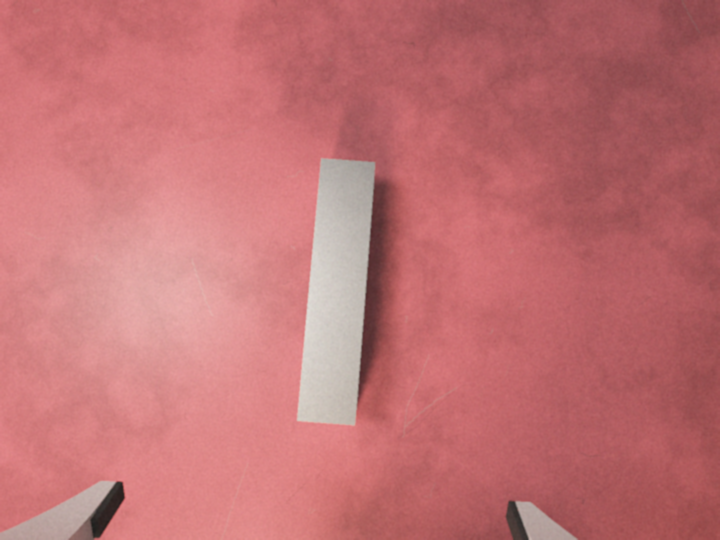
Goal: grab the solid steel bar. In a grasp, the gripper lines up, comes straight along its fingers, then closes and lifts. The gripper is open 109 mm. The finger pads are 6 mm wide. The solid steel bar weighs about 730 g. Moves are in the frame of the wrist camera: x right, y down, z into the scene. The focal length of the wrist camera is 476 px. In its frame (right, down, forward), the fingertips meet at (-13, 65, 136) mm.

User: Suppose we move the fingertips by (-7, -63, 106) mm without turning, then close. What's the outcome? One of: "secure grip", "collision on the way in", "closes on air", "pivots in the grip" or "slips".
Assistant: secure grip
